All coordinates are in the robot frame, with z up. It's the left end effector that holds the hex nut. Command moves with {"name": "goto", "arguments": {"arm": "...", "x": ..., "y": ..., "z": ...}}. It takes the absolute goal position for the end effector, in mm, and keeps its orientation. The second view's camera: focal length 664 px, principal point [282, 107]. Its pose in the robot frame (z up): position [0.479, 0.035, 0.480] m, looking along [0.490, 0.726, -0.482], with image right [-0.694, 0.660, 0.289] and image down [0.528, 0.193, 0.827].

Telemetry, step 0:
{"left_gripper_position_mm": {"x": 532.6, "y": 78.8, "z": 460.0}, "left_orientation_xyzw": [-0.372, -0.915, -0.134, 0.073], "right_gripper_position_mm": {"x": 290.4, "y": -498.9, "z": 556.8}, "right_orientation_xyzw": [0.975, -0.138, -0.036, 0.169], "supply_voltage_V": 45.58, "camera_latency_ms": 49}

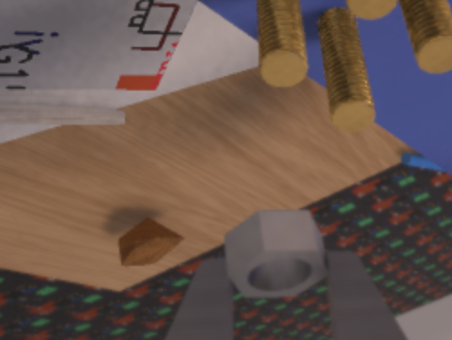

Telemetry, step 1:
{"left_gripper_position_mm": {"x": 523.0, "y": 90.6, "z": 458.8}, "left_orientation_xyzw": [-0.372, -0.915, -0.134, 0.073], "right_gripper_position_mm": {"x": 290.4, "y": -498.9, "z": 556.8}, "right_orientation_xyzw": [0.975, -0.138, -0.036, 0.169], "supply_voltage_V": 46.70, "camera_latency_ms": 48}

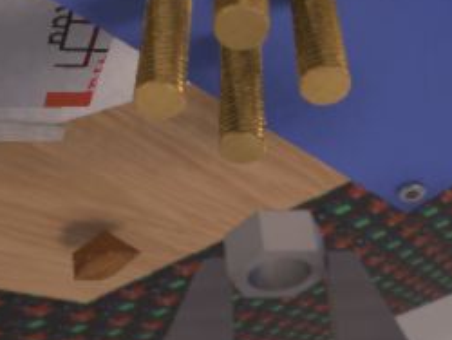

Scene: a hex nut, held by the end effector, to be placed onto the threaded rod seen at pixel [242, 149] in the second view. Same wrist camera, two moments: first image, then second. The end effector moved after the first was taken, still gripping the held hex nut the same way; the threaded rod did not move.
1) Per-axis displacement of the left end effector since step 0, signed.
{"x": -9.6, "y": 11.8, "z": -1.2}

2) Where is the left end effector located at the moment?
{"x": 523.0, "y": 90.6, "z": 458.8}

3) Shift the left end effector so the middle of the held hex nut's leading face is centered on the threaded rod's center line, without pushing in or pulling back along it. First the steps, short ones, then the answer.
Now at {"x": 523.0, "y": 90.6, "z": 458.8}
Move by {"x": 2.5, "y": -2.1, "z": -0.7}
x: 523.0 + 2.5 = 525.5
y: 90.6 - 2.1 = 88.5
z: 458.8 - 0.7 = 458.1
Answer: {"name": "goto", "arguments": {"arm": "left", "x": 525.5, "y": 88.5, "z": 458.1}}
